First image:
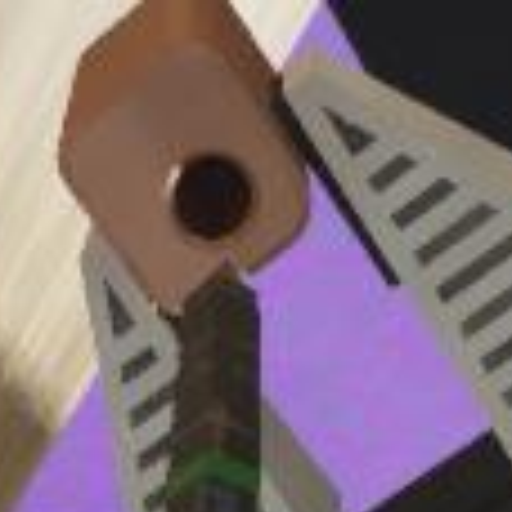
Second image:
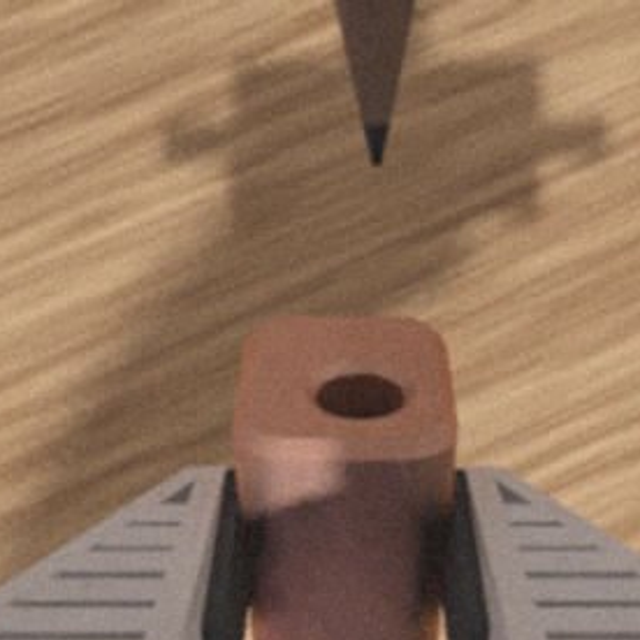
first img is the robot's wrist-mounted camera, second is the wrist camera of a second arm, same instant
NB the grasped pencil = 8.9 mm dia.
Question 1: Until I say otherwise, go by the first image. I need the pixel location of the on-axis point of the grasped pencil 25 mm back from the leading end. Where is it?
(220, 350)
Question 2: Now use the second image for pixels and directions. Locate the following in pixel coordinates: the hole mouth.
(360, 388)
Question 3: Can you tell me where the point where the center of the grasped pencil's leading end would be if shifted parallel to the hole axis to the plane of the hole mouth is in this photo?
(371, 392)
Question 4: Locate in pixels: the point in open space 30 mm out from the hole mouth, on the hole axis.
(363, 87)
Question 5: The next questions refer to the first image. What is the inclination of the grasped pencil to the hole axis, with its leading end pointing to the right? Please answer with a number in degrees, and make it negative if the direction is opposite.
1
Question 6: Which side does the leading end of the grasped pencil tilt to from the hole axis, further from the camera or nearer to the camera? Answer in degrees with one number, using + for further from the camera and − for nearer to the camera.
-2
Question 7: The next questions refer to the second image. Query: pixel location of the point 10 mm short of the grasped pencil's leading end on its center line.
(375, 42)
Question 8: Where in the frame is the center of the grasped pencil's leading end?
(376, 165)
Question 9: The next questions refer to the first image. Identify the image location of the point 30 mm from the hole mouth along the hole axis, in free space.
(211, 283)
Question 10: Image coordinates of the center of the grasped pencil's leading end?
(224, 263)
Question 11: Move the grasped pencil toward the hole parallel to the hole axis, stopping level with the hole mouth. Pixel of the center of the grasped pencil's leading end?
(224, 200)
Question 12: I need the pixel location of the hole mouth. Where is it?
(211, 201)
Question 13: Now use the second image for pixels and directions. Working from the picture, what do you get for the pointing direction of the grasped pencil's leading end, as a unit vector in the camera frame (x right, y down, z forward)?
[0.03, 0.73, 0.69]
